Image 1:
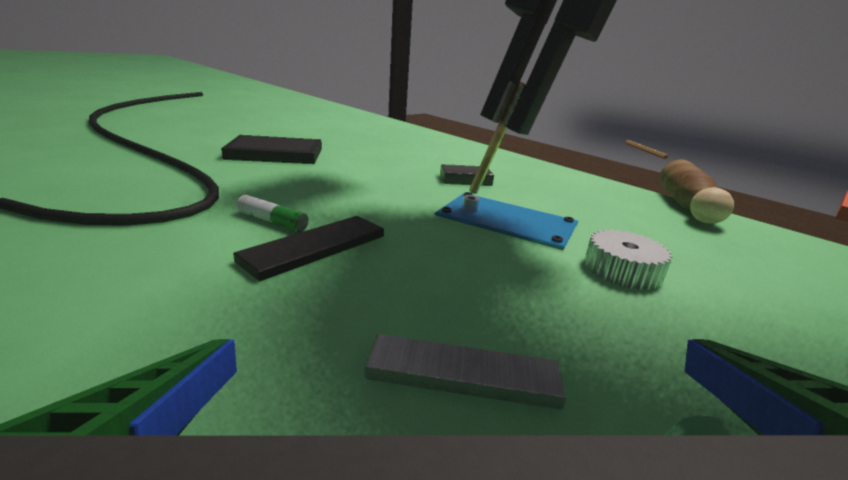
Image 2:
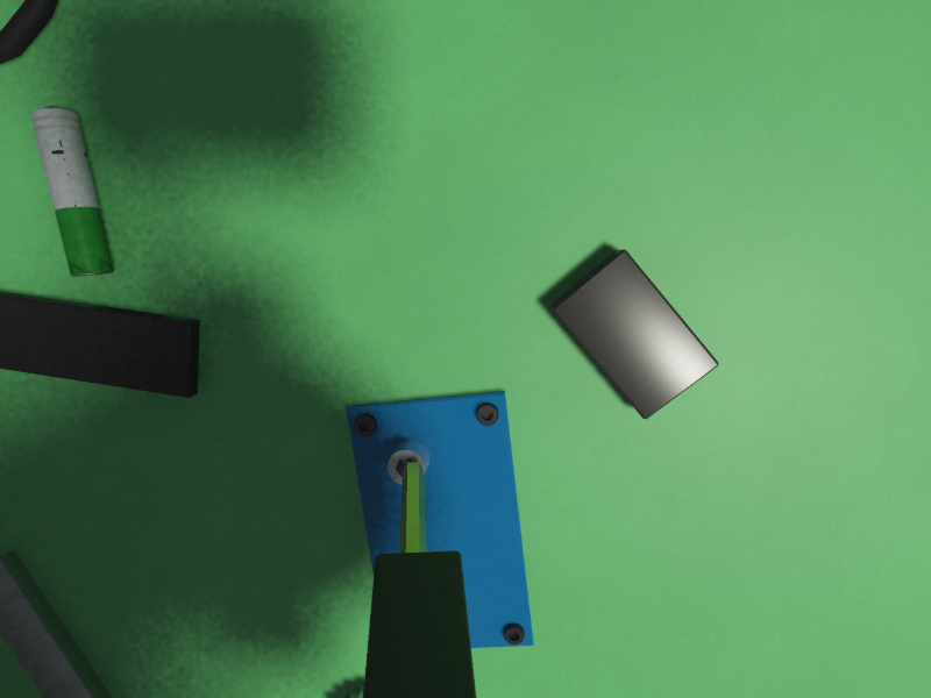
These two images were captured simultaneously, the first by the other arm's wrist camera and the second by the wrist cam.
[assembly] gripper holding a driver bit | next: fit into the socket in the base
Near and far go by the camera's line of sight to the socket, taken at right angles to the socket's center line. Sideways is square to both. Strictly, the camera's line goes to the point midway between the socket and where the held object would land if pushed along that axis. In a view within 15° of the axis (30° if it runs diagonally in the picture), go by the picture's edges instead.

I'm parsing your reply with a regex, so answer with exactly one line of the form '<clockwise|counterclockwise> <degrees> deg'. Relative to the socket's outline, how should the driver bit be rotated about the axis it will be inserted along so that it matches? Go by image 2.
counterclockwise 8 deg

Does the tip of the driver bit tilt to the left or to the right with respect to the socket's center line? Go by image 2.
left

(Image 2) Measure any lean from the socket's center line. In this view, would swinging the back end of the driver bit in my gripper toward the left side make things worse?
No

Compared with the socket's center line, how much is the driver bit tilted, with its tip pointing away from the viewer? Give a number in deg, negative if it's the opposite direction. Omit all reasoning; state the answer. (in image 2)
-7

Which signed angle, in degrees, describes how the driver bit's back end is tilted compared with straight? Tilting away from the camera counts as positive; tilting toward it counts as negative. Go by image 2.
+7°

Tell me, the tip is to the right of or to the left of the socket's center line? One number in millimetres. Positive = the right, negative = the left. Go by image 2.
1.9

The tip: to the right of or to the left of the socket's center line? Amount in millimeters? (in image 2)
right, 1.9 mm

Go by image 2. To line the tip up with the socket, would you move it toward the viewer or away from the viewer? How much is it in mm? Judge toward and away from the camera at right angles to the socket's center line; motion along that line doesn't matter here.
away, 1.8 mm
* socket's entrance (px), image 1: [471, 197]
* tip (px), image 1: [472, 192]
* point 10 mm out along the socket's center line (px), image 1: [473, 182]
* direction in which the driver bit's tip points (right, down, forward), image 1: [-0.36, 0.85, 0.39]
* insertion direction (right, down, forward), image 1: [-0.08, 0.90, 0.44]
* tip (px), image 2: [413, 469]
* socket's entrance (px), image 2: [406, 468]
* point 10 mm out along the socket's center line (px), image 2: [398, 483]
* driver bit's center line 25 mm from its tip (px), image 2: [413, 534]
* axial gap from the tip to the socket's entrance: 2.7 mm
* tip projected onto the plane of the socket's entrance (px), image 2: [415, 465]
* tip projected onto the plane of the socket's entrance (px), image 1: [472, 196]
